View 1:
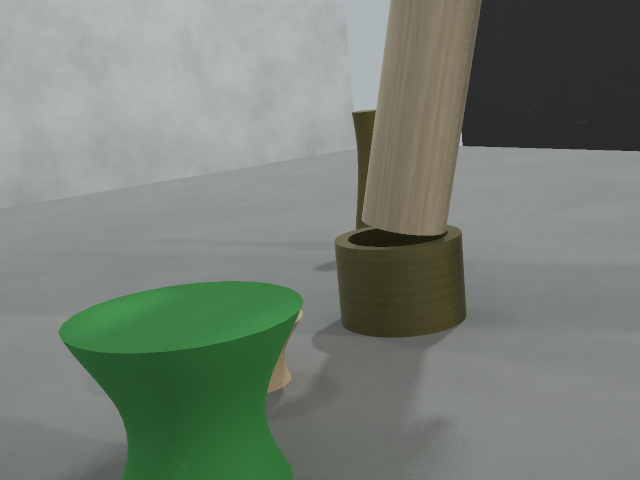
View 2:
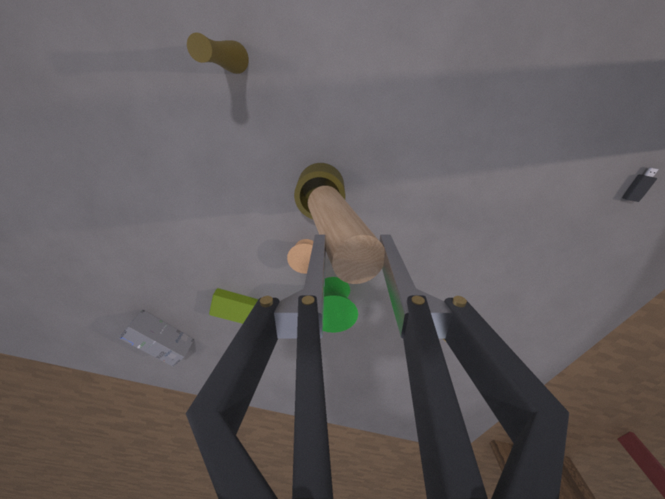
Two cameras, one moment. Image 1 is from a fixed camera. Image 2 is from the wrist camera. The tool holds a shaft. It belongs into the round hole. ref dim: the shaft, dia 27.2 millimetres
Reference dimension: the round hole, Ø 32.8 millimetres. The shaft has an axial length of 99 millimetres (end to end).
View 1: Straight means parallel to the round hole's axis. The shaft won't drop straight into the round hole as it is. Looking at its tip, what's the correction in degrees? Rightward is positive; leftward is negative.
+12°

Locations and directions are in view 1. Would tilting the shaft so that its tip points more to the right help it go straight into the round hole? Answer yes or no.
yes

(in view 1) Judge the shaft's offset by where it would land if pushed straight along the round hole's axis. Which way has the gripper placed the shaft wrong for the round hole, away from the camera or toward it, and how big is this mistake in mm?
Toward the camera, 4.5 mm.

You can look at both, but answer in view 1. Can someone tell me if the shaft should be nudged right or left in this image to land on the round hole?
It should be nudged left.

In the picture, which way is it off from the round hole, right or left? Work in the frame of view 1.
right

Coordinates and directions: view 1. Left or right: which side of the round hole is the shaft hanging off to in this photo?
right
